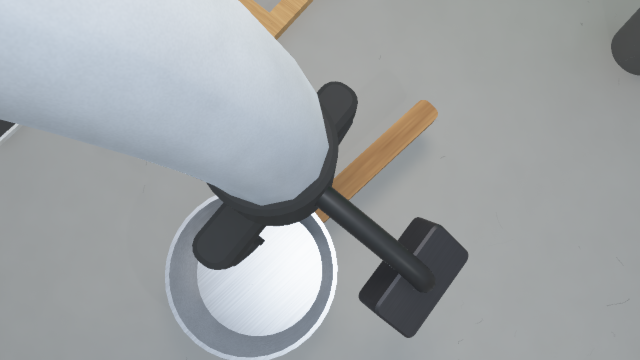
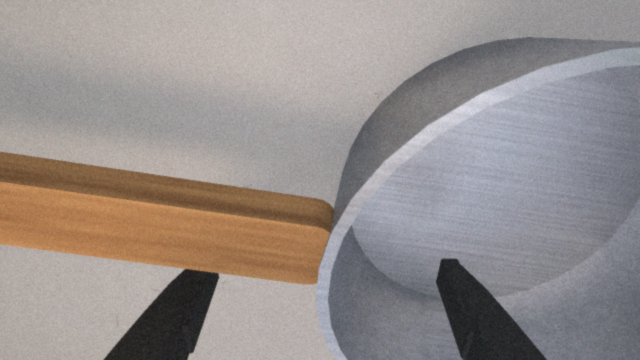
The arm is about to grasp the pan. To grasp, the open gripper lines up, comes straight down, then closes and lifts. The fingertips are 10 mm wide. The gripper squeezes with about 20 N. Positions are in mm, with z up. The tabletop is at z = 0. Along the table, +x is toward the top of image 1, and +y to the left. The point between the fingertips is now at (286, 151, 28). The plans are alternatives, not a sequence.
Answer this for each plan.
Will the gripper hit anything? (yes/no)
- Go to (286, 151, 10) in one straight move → no
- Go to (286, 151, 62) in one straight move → no
